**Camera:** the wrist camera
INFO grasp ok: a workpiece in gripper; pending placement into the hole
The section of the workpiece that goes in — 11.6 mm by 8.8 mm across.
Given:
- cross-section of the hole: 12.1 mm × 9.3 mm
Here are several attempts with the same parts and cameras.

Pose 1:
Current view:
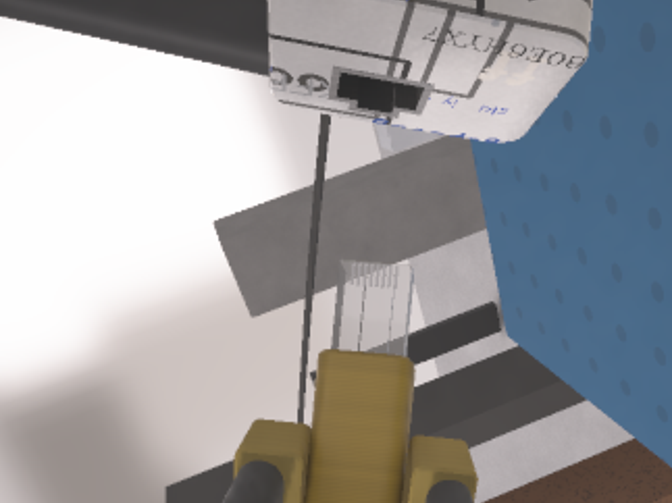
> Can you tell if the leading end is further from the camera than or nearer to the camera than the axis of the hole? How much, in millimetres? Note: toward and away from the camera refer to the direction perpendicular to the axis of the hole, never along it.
10.1 mm further

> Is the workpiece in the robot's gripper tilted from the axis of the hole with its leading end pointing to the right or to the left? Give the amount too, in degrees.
1 degree right
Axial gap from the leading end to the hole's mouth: 22.8 mm

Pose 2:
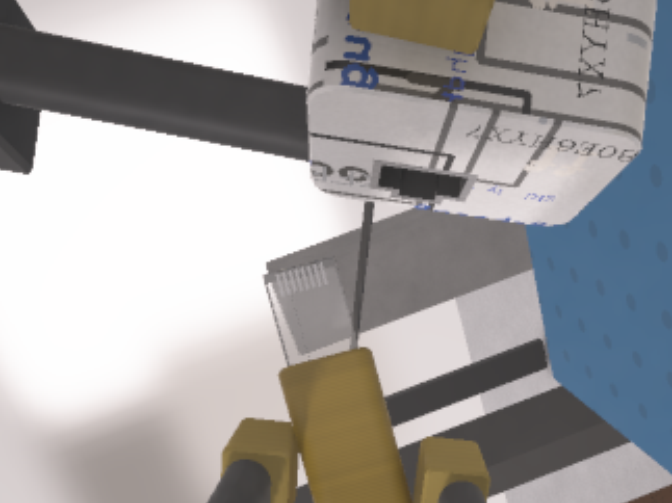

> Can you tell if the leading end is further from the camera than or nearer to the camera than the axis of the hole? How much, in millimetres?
13.6 mm further

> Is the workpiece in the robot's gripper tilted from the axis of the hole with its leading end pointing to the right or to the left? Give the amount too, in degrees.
21 degrees left
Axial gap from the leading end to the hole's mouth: 10.9 mm

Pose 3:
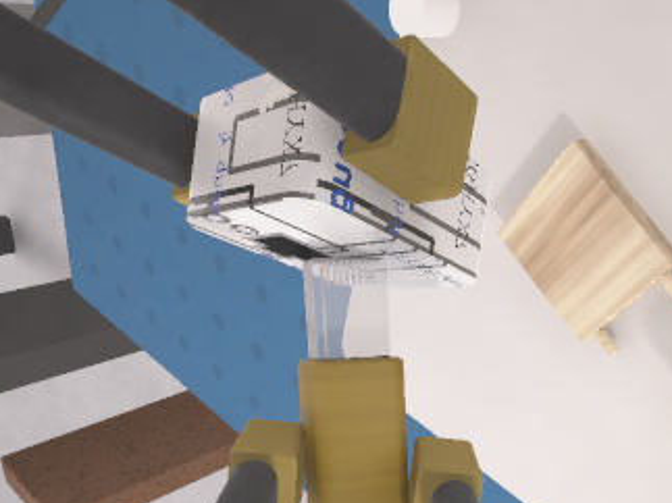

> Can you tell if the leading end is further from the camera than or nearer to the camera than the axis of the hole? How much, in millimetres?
5.6 mm nearer

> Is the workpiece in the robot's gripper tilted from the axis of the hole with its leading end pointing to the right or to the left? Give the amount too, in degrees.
12 degrees left
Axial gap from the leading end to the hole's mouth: 1.8 mm

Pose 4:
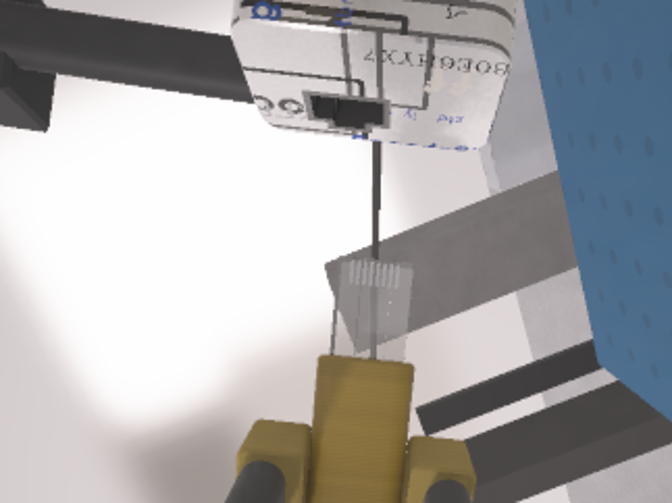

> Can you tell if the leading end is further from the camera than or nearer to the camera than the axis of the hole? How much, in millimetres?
9.0 mm nearer

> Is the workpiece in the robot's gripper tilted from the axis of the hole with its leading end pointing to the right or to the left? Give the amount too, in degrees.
1 degree left
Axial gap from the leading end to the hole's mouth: 27.4 mm

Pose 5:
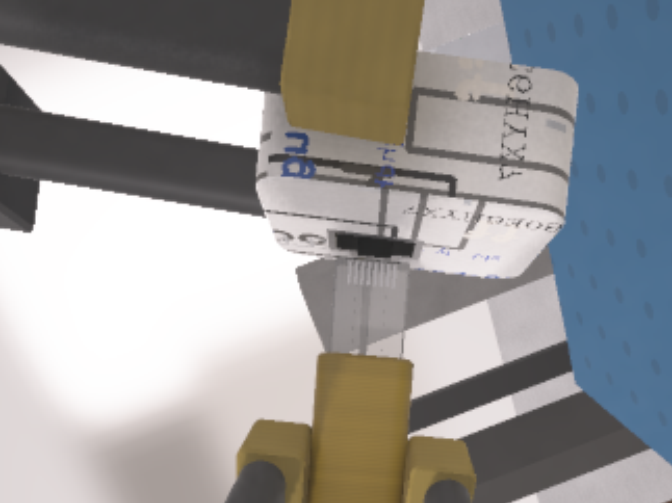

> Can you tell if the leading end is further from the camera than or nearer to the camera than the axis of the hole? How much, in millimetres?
3.9 mm further

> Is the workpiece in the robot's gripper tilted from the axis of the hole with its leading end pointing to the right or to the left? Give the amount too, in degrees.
1 degree left
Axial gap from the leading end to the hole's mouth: 1.8 mm

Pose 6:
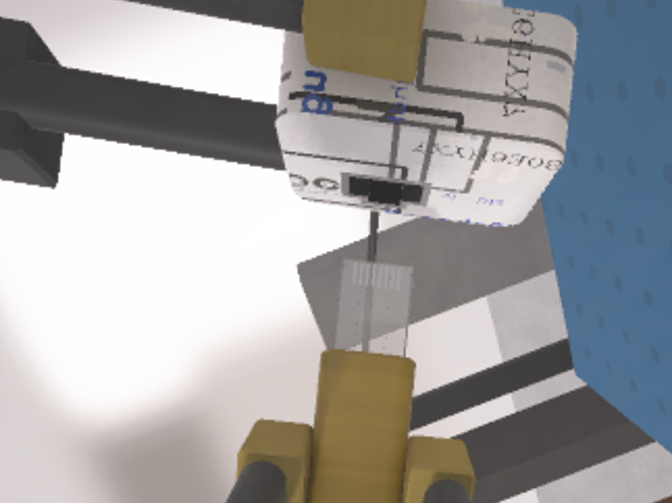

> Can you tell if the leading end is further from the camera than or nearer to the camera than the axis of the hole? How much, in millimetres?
0.0 mm

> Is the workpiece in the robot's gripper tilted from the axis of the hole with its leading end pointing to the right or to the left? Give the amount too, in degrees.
0 degrees
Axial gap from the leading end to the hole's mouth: 12.7 mm

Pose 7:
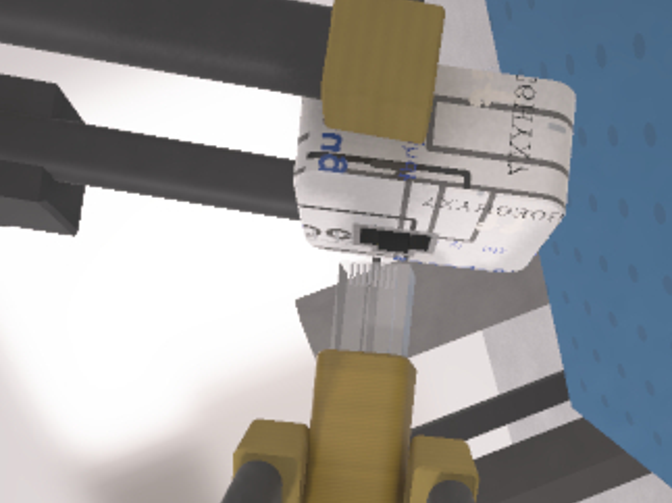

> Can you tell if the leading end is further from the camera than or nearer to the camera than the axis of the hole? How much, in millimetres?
5.1 mm nearer

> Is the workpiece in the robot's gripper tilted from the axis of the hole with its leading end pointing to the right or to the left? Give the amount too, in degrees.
0 degrees
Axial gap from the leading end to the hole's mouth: 7.0 mm

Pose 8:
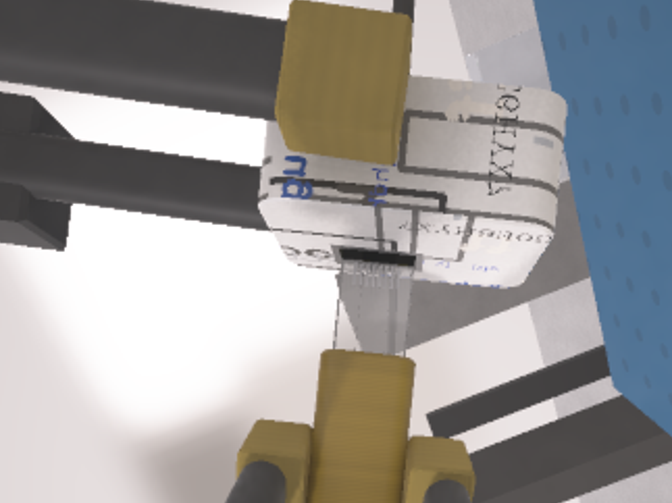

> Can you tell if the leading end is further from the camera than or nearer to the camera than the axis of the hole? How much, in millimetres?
1.9 mm further

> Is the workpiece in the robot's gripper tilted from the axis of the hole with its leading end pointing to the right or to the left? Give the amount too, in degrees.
0 degrees
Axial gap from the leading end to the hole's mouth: 0.9 mm
